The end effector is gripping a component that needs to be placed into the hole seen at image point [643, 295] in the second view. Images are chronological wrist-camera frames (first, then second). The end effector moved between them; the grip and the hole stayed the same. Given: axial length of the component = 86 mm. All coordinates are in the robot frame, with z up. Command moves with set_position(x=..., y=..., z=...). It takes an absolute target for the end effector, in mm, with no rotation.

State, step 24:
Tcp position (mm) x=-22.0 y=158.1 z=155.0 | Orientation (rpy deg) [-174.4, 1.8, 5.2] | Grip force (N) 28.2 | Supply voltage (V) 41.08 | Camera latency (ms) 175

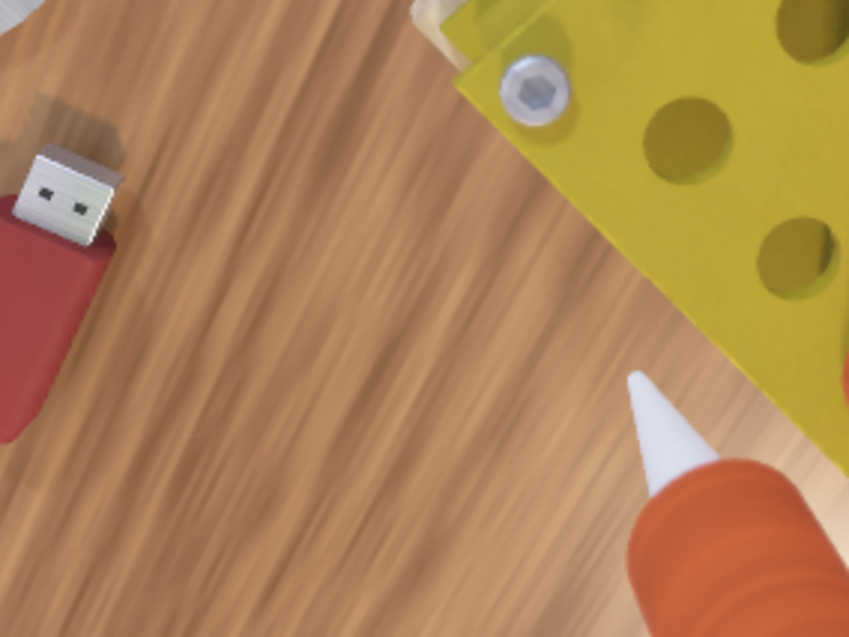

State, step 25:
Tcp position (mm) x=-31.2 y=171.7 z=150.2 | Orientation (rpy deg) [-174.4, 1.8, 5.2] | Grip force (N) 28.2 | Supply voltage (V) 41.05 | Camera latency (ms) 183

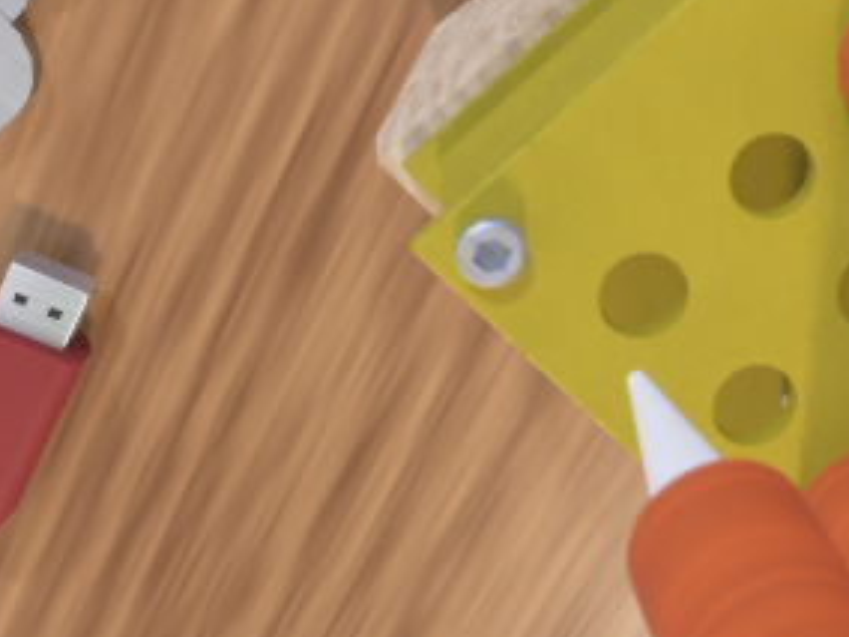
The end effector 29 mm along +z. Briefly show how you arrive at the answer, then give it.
Now at x=-31.2 y=171.7 z=150.2
Move by x=0.0 y=0.0 z=29.0
x: -31.2 + 0.0 = -31.2
y: 171.7 + 0.0 = 171.7
z: 150.2 + 29.0 = 179.2
Answer: set_position(x=-31.2, y=171.7, z=179.2)
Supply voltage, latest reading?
41.05 V
